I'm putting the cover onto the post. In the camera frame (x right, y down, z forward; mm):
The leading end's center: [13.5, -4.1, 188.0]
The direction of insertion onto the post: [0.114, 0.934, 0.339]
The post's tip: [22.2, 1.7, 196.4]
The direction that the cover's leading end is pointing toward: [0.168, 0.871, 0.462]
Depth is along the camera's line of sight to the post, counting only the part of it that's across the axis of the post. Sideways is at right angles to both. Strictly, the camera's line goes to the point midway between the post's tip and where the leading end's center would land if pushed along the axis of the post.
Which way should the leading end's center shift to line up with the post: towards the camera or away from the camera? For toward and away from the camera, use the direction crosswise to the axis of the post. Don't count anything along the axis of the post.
away
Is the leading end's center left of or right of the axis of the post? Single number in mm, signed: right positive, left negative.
-7.4
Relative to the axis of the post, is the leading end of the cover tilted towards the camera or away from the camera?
away
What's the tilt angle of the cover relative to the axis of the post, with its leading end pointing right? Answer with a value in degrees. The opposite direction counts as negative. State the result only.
+3
